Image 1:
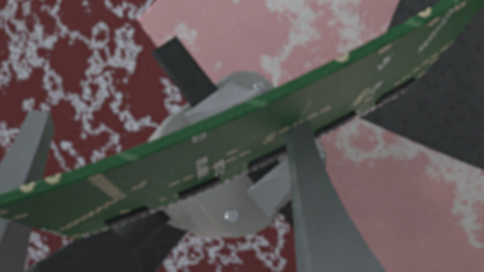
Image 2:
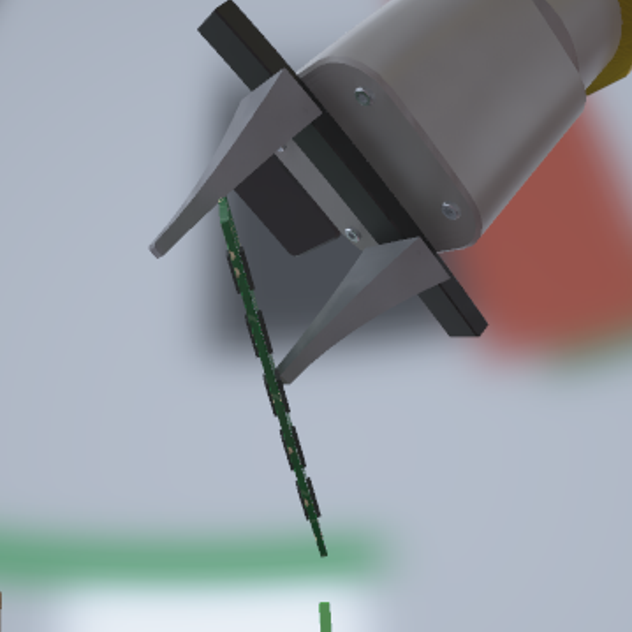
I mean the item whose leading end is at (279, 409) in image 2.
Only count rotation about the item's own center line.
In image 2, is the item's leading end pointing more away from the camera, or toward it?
toward
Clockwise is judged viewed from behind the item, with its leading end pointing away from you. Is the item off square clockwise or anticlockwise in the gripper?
anticlockwise
